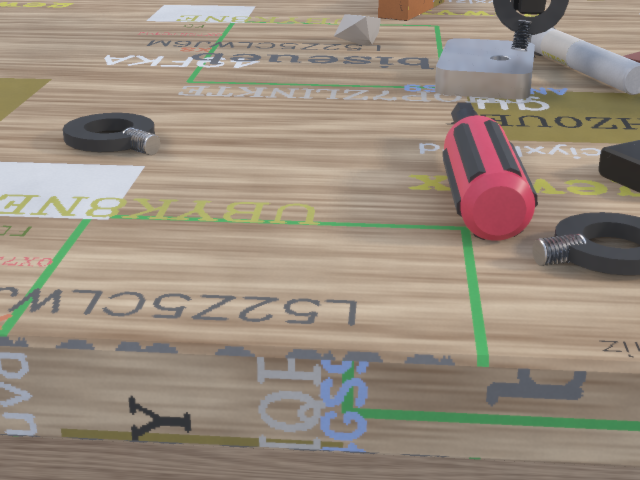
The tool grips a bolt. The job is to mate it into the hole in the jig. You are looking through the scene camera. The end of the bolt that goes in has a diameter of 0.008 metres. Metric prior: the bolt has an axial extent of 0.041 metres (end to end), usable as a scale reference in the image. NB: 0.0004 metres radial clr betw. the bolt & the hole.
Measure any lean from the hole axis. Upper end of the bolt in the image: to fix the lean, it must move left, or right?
left
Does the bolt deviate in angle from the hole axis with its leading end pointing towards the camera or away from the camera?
Towards
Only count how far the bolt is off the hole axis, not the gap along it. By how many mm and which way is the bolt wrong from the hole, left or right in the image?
8 mm right
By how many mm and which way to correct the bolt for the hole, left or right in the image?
8 mm left
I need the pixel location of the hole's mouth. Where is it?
(499, 57)
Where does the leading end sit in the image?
(518, 50)
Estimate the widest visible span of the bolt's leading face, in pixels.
17
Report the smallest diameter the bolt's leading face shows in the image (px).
2
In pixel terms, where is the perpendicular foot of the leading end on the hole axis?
(500, 50)
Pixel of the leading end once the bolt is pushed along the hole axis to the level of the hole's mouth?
(518, 57)
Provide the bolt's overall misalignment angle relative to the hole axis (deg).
20.1
